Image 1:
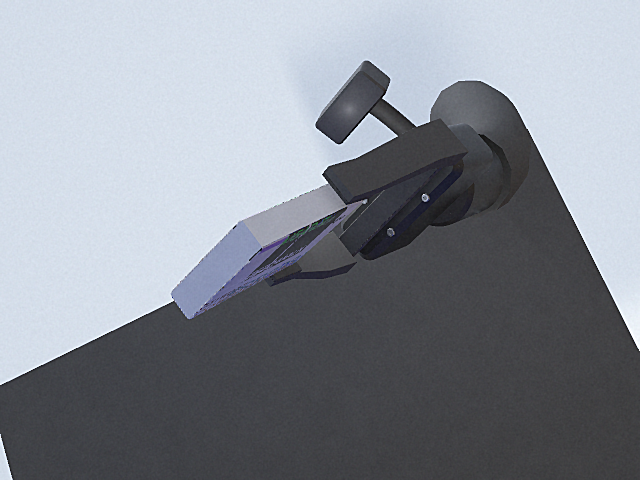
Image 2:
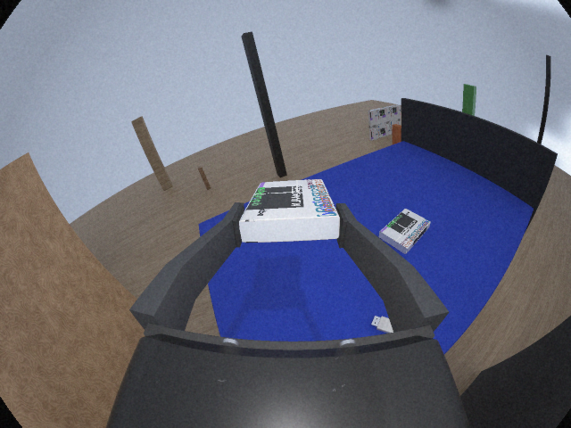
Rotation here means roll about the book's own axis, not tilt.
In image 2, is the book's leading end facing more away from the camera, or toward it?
away
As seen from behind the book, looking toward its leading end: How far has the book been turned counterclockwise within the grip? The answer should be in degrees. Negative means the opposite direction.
4.0
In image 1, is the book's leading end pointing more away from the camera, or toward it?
toward
